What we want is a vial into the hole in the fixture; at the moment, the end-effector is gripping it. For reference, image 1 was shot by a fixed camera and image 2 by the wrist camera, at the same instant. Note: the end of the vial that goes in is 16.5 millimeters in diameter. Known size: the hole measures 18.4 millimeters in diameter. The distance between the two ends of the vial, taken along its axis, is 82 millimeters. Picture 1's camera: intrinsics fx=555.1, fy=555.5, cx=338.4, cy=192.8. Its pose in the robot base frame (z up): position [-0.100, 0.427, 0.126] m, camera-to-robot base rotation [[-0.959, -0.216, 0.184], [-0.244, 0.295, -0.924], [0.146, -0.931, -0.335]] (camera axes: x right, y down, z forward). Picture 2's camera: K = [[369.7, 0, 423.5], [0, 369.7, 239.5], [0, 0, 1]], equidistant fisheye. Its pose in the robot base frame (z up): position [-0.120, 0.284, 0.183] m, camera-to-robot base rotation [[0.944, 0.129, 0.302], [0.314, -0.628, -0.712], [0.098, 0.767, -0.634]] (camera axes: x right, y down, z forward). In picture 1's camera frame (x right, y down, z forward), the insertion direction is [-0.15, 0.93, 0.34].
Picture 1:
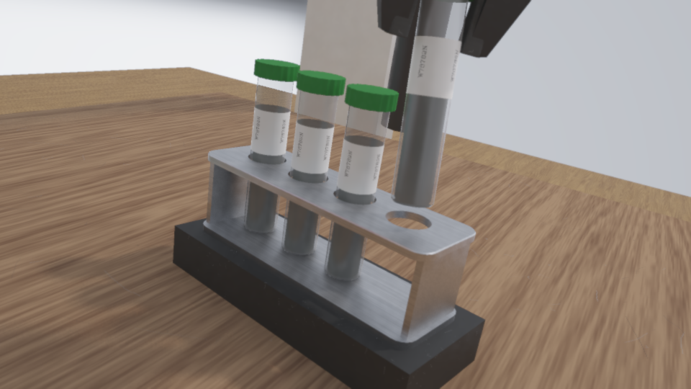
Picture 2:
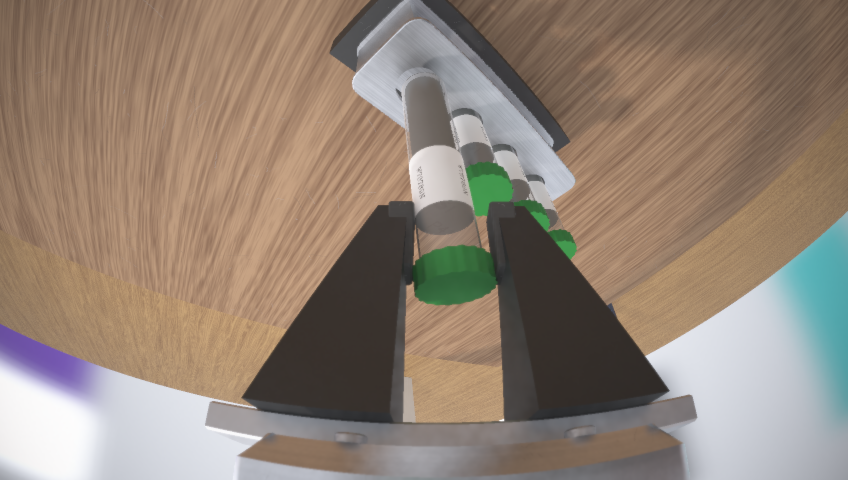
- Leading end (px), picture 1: [411, 202]
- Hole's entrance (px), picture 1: [408, 219]
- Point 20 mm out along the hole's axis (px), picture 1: [418, 171]
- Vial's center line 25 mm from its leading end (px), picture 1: [422, 137]
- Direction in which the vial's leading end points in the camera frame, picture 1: [-0.13, 0.97, 0.20]
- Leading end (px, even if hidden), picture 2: [423, 88]
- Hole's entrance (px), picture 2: [418, 87]
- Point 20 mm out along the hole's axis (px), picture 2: [423, 112]
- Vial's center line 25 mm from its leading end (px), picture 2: [430, 131]
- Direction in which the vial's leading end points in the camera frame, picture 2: [-0.10, -0.85, 0.52]
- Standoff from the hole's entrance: 8.5 mm
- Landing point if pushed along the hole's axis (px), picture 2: [420, 79]
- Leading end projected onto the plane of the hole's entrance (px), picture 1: [407, 223]

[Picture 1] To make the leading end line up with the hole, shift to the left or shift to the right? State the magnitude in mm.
0.1 mm right

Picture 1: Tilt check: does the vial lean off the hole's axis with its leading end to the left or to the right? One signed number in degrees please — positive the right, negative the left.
+2.4

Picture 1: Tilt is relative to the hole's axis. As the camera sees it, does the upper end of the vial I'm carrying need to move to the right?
Yes

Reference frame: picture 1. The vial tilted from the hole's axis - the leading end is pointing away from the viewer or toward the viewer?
Toward

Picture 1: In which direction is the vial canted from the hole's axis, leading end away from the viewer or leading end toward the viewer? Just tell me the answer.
Toward

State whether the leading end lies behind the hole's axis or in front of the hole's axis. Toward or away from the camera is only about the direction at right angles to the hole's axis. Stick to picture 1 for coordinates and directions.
In front

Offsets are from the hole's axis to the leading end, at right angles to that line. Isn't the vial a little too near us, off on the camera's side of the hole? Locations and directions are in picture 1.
Yes
